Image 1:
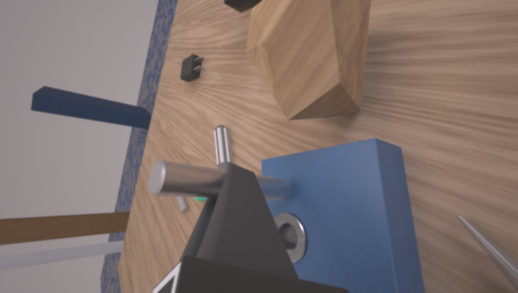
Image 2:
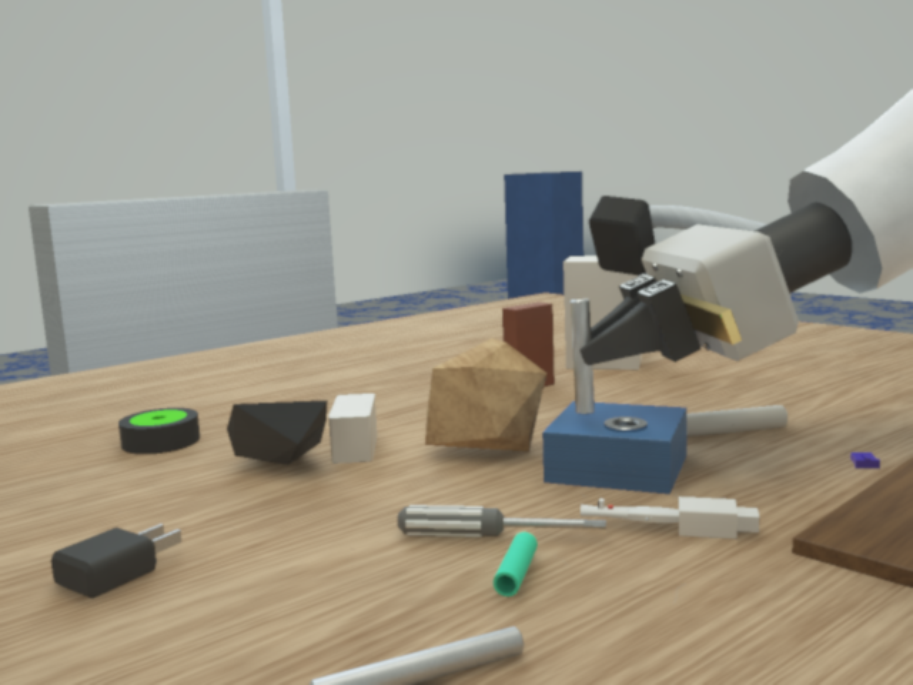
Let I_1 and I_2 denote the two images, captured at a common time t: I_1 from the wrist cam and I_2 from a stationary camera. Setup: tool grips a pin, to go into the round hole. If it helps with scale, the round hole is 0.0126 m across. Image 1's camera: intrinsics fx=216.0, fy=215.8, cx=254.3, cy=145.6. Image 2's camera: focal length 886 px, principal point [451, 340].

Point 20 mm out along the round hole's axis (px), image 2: [625, 386]
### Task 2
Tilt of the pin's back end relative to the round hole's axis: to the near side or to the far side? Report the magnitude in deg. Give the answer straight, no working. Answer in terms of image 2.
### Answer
Far side, 6°
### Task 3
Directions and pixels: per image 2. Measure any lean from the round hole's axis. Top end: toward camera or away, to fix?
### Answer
toward
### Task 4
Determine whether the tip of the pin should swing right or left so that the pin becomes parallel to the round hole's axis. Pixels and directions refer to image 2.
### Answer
Left
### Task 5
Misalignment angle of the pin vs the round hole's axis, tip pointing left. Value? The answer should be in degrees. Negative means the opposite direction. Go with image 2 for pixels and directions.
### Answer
-2
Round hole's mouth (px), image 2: [625, 422]
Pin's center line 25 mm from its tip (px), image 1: [247, 186]
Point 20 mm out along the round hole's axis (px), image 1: [254, 243]
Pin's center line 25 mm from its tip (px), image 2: [583, 368]
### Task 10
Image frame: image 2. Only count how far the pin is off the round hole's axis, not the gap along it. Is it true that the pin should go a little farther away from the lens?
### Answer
No
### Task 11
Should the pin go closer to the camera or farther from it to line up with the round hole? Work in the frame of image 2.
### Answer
Closer
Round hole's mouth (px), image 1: [285, 236]
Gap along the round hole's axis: 0.0031 m
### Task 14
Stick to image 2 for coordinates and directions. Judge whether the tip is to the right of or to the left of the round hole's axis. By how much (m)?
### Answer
Left, 0.0218 m
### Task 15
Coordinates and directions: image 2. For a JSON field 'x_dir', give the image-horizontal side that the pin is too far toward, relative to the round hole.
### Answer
left
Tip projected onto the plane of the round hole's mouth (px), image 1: [287, 189]
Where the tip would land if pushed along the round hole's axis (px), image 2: [585, 418]
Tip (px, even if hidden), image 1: [283, 189]
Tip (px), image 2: [585, 413]
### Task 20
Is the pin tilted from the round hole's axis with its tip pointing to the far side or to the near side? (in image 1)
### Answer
Far side
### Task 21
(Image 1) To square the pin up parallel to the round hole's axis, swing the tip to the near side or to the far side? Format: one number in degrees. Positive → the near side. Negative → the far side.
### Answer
6
